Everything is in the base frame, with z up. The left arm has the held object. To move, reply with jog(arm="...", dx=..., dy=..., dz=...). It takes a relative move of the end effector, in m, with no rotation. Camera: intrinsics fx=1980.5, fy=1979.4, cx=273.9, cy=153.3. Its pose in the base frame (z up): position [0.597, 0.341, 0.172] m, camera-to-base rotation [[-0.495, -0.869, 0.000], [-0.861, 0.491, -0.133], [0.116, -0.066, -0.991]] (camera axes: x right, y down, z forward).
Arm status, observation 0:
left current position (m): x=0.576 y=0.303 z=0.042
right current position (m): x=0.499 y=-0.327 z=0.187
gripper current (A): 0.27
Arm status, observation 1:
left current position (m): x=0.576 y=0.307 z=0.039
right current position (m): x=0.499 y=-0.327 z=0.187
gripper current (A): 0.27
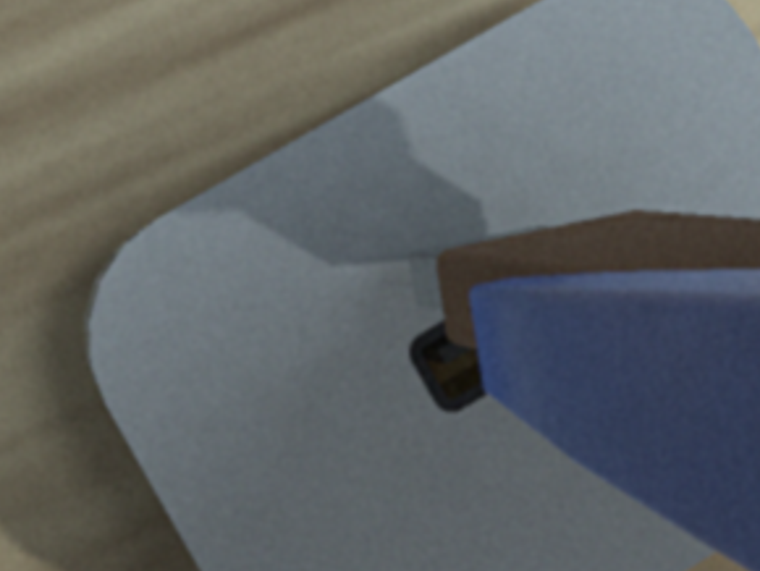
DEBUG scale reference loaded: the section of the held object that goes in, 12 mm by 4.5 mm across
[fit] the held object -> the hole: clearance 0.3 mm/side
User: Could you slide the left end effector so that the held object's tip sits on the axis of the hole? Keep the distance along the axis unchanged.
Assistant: jog(arm="left", dx=-0.007, dy=0.001, dz=0.000)
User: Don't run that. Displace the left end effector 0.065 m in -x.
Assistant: jog(arm="left", dx=-0.065, dy=0.000, dz=0.000)
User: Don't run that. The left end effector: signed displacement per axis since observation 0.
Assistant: x=0.000 y=0.004 z=-0.003
